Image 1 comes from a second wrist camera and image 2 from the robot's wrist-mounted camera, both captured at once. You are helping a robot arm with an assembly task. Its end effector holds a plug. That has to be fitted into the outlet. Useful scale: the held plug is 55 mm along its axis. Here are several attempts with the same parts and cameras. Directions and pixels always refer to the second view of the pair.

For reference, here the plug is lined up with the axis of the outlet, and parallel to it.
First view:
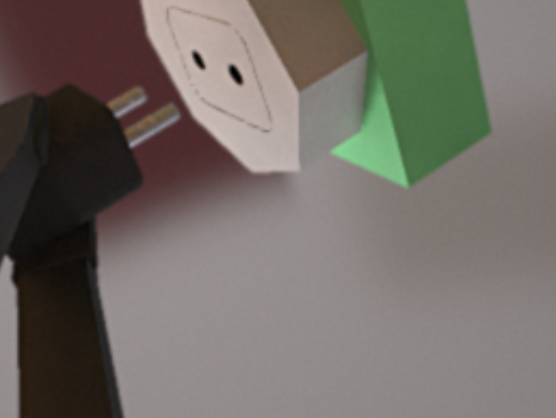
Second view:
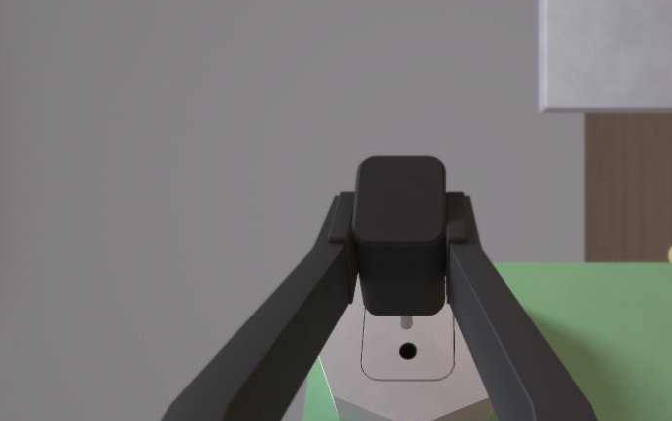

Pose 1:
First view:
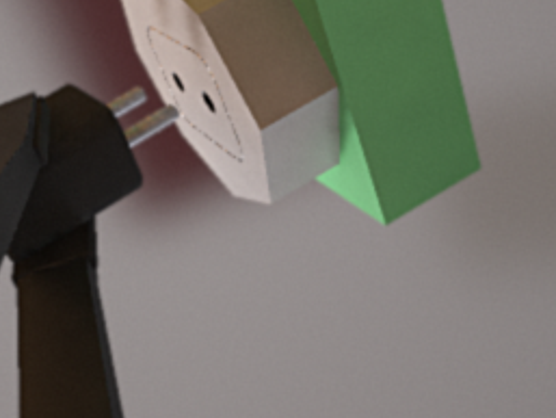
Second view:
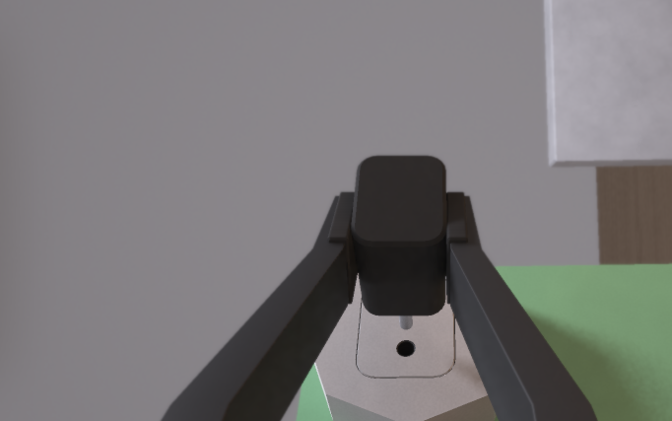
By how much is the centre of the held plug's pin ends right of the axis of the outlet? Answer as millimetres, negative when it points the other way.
0.9
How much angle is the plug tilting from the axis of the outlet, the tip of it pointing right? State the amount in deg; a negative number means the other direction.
-1
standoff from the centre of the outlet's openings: 8.6 mm
